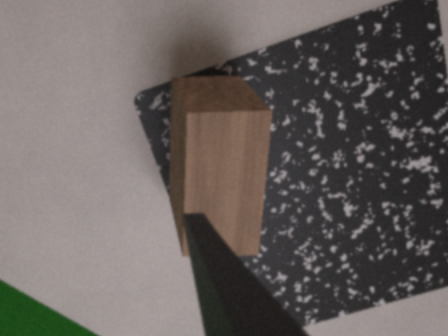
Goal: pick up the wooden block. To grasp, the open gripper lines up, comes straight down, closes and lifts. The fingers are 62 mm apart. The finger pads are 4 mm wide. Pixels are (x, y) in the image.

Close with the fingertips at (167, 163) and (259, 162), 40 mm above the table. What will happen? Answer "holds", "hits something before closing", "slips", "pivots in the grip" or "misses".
holds
